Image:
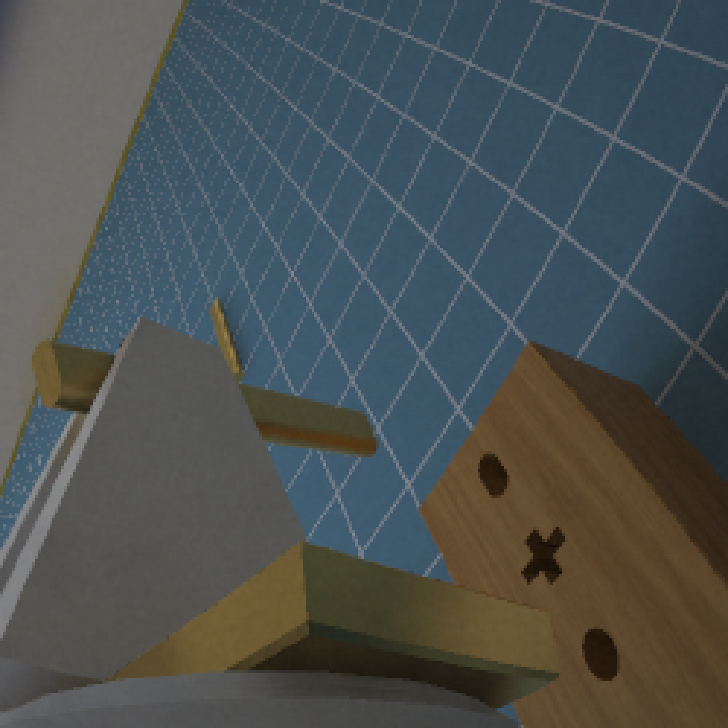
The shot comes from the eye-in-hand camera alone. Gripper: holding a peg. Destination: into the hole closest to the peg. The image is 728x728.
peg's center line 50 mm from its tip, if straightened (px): (104, 363)
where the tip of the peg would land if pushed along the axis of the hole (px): (482, 467)
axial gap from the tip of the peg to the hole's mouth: 30.4 mm
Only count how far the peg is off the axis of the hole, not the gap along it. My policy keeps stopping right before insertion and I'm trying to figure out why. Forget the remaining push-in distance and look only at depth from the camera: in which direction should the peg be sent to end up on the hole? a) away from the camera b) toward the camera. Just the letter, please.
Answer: b
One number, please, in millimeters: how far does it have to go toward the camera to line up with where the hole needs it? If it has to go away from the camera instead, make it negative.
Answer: +3.7 mm
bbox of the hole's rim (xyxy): [478, 452, 507, 497]
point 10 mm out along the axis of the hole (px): (455, 464)
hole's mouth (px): (492, 474)
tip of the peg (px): (361, 434)
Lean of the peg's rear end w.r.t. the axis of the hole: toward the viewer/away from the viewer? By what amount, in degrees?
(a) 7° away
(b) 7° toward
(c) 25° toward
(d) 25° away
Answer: c
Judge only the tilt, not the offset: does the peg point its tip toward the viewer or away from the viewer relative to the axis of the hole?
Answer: away
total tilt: 25°
